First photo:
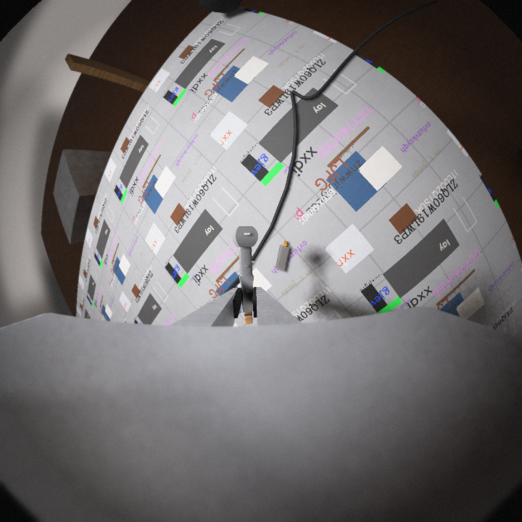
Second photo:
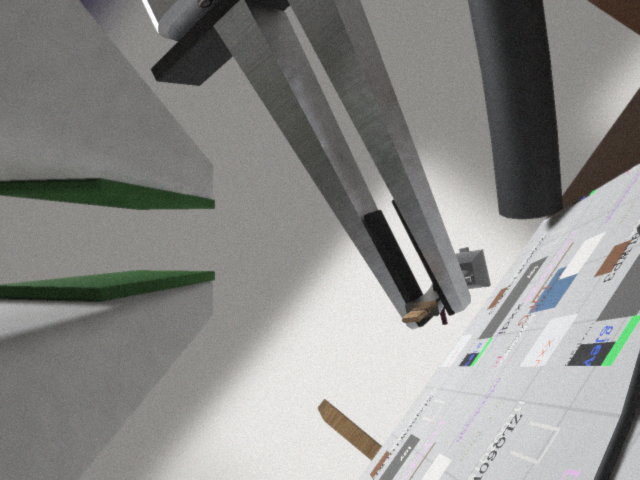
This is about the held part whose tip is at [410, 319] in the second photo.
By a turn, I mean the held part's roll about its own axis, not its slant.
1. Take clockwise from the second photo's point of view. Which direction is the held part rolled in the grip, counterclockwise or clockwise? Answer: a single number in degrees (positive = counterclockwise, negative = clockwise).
-15
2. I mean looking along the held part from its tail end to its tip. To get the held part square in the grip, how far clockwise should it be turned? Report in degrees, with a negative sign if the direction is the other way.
15
